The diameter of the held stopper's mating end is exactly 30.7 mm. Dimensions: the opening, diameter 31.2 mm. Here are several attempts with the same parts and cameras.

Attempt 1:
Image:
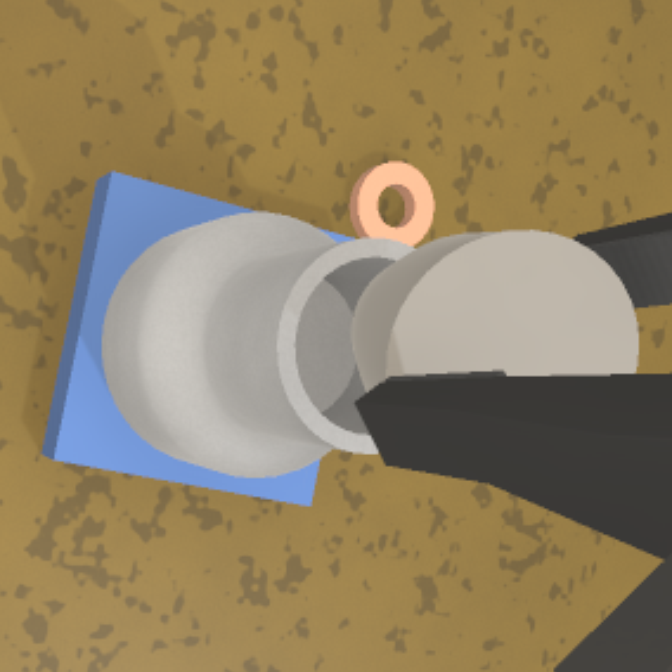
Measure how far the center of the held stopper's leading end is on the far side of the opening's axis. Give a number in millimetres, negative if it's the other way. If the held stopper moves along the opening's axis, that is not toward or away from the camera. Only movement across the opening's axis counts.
-1.6
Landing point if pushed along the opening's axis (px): (366, 329)

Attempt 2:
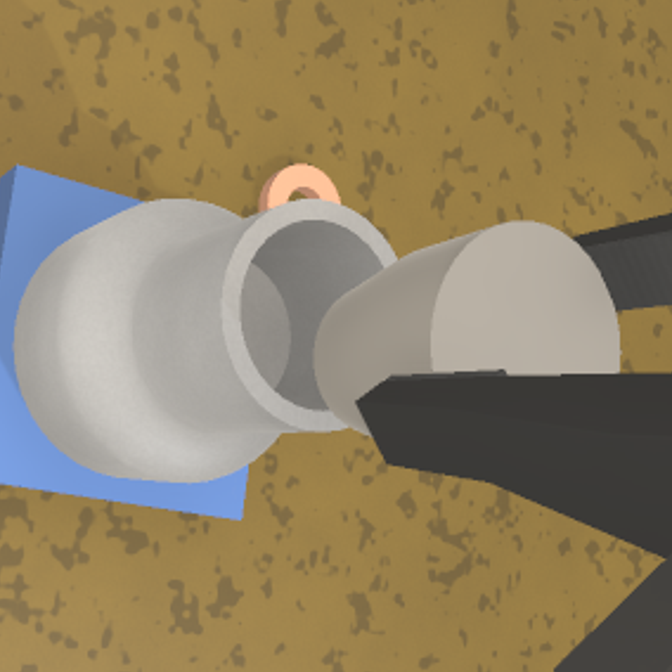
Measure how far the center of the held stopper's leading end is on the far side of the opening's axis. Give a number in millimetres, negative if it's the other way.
3.4
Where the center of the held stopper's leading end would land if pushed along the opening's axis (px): (345, 363)

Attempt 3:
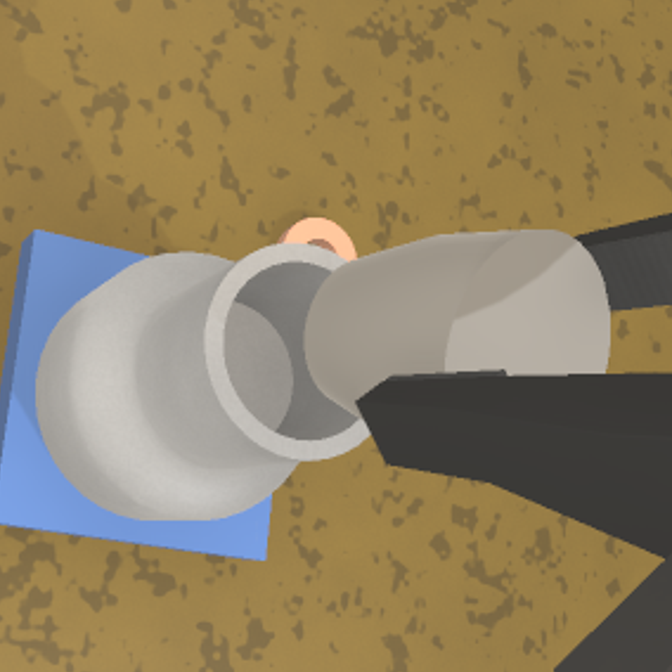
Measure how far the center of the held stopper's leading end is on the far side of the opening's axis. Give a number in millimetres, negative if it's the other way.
0.1
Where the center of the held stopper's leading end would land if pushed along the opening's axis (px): (305, 350)

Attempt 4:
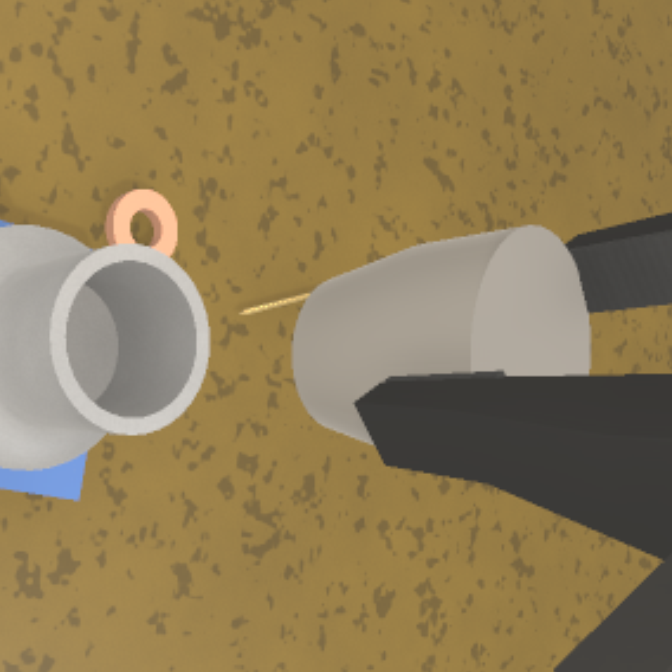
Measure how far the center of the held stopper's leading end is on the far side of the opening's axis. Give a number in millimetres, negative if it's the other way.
3.1
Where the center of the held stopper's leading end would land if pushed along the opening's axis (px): (148, 362)

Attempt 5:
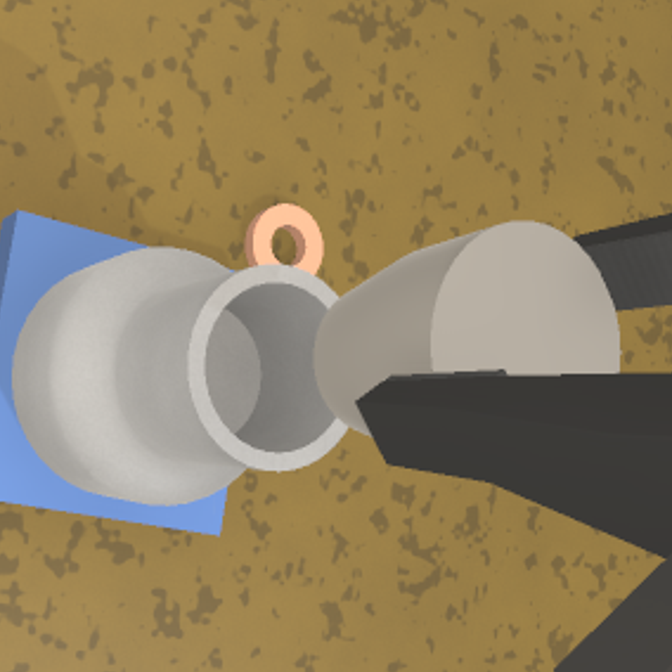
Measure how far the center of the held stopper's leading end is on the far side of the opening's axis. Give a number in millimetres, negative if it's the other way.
0.0
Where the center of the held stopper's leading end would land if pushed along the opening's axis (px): (279, 367)

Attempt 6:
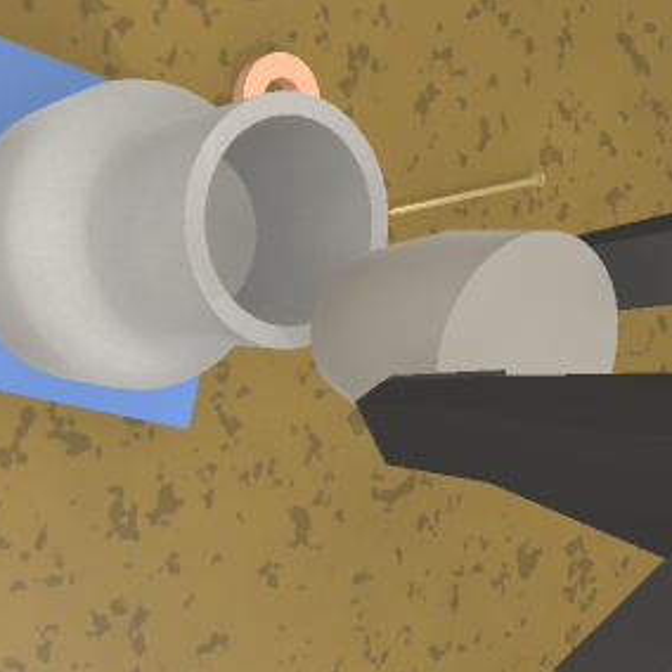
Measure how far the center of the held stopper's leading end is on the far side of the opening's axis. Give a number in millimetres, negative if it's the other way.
14.0
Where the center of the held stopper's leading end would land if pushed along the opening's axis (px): (363, 324)

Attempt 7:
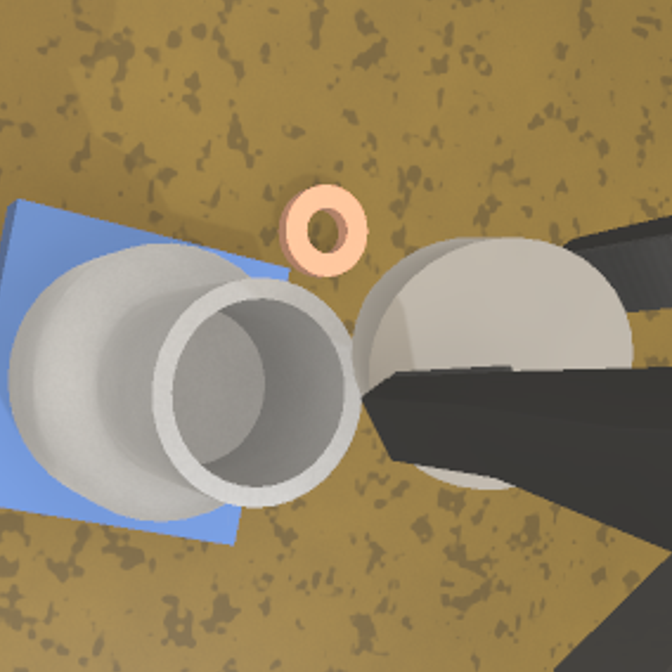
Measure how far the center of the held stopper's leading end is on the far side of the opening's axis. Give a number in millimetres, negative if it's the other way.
22.6
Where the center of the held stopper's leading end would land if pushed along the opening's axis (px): (383, 331)

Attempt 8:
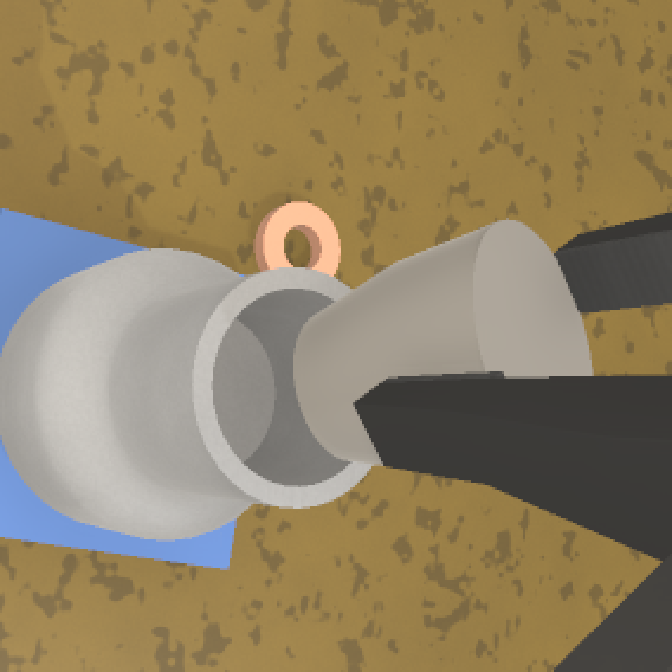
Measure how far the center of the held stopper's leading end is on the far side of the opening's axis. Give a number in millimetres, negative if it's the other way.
3.4
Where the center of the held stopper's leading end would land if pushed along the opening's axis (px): (316, 387)
